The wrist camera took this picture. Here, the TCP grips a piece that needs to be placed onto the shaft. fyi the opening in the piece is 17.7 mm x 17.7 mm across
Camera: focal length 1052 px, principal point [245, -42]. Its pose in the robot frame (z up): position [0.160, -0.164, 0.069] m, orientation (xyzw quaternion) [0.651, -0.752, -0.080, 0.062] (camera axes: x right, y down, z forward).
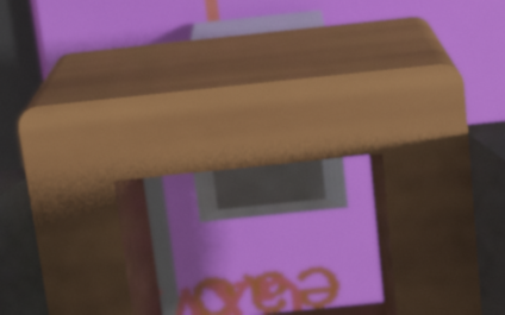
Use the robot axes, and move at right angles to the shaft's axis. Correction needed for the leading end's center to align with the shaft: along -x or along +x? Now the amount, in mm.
+x, 2.1 mm
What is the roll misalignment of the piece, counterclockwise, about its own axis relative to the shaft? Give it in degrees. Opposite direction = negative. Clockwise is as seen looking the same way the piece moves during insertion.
0.0
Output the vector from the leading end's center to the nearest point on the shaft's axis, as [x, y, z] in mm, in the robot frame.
[2.1, -0.7, 0.0]
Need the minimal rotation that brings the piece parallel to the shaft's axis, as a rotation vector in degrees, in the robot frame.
[0, 0, 0]
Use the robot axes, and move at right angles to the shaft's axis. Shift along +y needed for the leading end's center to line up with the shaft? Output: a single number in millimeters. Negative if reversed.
-0.7
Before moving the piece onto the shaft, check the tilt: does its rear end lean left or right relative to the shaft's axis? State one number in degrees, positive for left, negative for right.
-0.2
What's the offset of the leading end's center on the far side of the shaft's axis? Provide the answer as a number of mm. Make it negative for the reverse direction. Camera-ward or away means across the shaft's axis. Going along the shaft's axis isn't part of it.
2.2
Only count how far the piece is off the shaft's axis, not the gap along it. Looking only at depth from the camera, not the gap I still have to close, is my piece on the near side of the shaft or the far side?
It's on the far side.
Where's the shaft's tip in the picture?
[265, 153]
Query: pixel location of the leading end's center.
[261, 210]
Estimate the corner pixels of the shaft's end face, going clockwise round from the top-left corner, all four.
[204, 107], [315, 96], [325, 199], [217, 209]
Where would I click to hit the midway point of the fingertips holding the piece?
[261, 247]
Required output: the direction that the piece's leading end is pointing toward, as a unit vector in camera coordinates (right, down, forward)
[0.01, -0.20, 0.98]
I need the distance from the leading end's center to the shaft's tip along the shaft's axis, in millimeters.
6.3 mm
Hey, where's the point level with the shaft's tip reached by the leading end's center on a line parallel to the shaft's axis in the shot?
[260, 177]
